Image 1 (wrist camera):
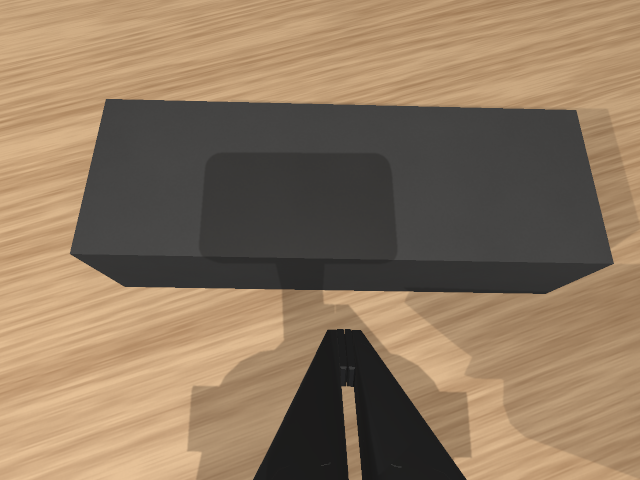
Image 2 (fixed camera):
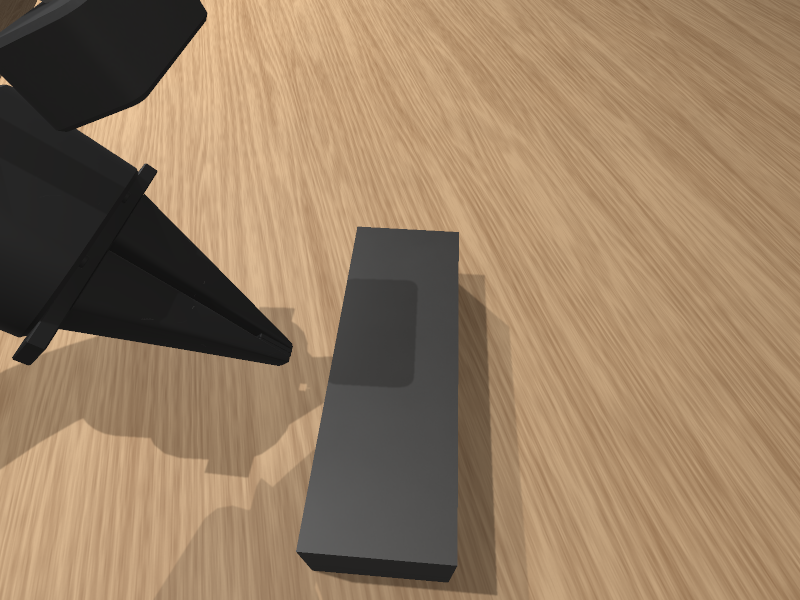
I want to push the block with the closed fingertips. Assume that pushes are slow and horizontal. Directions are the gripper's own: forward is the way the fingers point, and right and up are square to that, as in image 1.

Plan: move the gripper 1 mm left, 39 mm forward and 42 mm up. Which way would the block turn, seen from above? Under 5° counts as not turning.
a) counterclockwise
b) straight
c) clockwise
b

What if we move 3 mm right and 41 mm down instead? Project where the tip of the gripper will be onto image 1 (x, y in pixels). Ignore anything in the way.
(345, 432)

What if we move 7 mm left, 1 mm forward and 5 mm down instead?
(320, 349)

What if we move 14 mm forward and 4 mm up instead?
(342, 304)

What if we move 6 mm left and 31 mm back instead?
(325, 410)
